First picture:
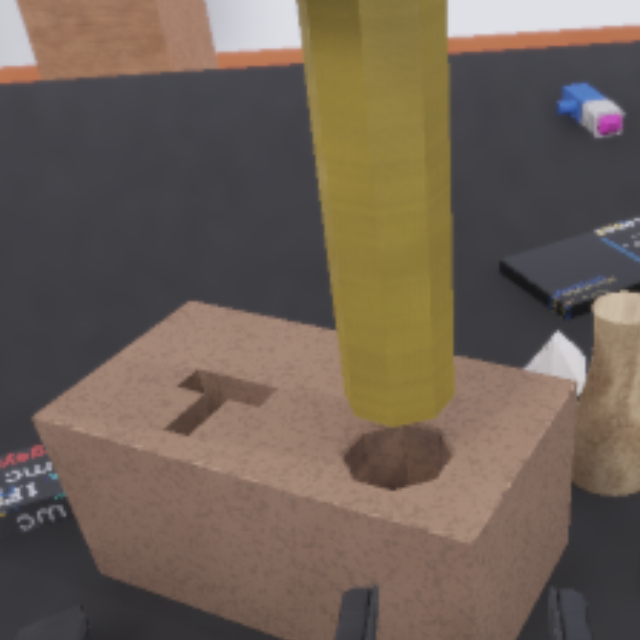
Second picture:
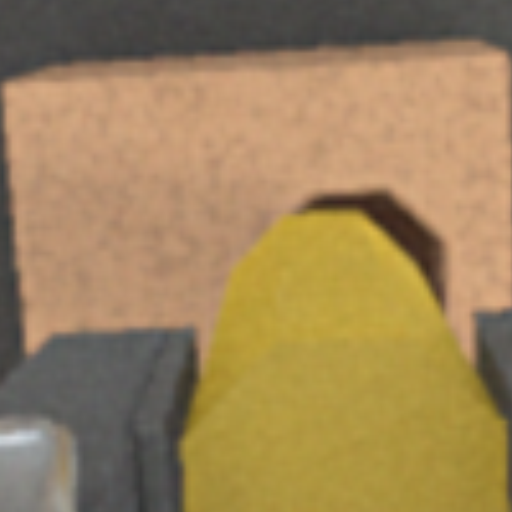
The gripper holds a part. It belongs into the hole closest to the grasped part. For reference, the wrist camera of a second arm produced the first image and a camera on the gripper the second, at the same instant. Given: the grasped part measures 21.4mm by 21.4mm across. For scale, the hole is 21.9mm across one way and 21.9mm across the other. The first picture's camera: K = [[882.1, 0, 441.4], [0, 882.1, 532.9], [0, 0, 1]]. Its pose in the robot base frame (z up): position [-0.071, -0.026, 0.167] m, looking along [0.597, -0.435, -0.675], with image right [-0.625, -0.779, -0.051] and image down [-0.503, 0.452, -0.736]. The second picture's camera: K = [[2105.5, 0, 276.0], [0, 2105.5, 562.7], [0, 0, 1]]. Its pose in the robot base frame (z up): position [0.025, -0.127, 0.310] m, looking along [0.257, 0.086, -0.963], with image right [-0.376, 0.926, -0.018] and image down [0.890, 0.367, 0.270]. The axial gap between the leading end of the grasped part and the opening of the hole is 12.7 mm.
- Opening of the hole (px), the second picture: (354, 284)
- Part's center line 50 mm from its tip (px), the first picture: (381, 148)
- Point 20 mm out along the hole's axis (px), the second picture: (358, 310)

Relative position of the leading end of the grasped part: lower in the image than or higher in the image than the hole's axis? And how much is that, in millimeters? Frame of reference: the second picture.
Lower, 1 mm

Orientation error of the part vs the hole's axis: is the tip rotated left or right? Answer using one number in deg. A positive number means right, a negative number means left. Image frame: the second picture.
-0.6
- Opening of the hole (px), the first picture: (397, 453)
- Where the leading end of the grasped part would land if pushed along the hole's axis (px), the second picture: (323, 290)
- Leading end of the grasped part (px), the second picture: (323, 305)
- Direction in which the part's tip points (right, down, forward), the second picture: [0.01, -0.24, 0.97]
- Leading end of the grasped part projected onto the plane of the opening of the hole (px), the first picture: (404, 442)
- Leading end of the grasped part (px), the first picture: (399, 393)
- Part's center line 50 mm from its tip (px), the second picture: (331, 368)

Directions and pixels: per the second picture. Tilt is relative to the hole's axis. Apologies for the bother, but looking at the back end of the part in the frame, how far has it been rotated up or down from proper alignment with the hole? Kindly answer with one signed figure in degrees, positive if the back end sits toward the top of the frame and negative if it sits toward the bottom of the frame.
+2.0°

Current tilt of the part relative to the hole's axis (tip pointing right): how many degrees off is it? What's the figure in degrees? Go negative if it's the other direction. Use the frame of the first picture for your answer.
-1.3

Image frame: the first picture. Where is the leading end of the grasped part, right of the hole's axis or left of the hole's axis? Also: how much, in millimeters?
Right, 2 mm

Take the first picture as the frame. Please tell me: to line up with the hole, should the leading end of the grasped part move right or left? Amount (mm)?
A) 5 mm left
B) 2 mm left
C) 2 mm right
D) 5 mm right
B
